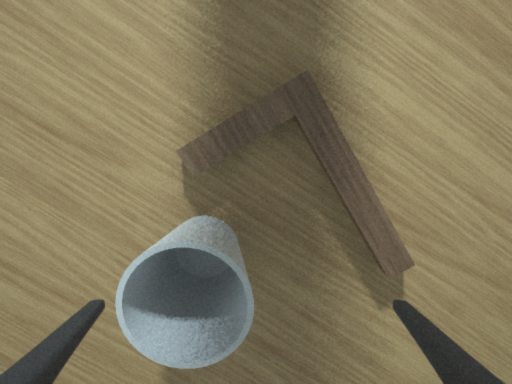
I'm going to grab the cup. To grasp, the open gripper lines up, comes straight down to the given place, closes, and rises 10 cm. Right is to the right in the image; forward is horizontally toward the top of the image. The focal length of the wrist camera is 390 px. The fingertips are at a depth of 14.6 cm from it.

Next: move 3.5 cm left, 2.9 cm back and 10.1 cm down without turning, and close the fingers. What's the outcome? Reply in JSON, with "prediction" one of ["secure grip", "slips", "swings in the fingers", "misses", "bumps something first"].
{"prediction": "secure grip"}

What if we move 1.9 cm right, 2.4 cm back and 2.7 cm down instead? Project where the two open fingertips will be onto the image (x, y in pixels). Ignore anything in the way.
(173, 323) and (410, 323)

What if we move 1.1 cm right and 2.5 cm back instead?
(137, 362) and (415, 362)

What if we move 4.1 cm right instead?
(215, 304) and (500, 304)
